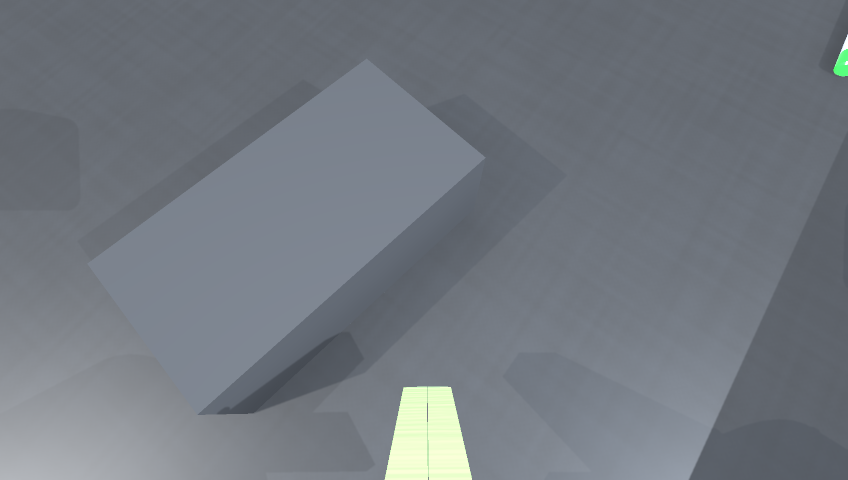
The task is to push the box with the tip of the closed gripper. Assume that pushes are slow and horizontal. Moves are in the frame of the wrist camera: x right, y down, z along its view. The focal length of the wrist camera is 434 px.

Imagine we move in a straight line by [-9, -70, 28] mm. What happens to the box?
It slides, and turns counterclockwise by about 20° (seen from above).
